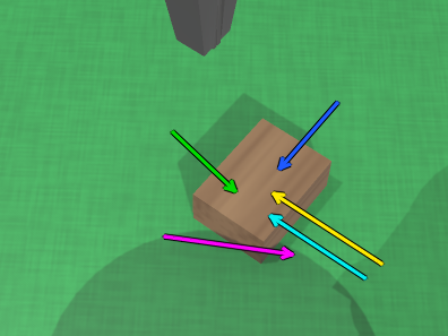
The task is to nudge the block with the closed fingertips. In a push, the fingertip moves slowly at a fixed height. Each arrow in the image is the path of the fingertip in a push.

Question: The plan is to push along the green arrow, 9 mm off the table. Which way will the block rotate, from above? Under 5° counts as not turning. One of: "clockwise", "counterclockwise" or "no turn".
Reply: counterclockwise
